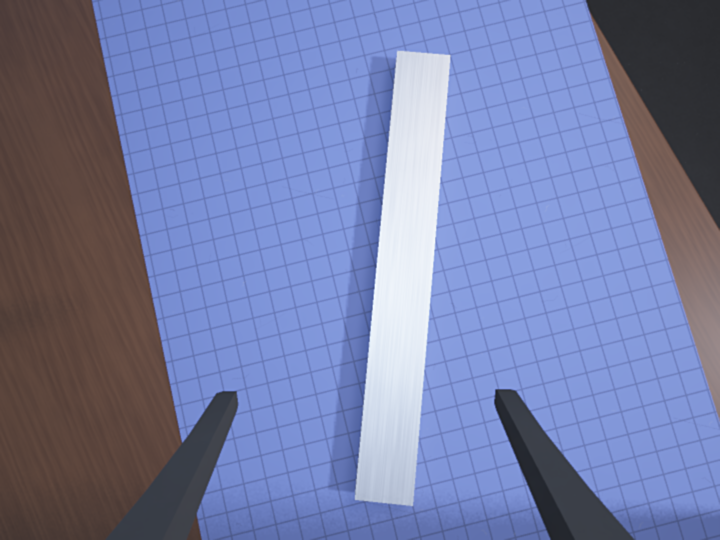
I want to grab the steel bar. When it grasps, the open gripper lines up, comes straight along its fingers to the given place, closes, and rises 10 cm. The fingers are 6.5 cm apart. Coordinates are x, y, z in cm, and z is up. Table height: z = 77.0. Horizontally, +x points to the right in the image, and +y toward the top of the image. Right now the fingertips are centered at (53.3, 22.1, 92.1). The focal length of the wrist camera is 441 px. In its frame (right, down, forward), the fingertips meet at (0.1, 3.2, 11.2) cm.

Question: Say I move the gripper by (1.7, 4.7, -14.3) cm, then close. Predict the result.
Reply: It's held firmly, and lifts cleanly.

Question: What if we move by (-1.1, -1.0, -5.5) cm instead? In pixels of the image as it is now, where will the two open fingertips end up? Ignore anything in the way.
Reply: (248, 396) and (421, 395)

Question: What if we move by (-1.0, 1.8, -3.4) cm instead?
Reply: (238, 323) and (433, 321)
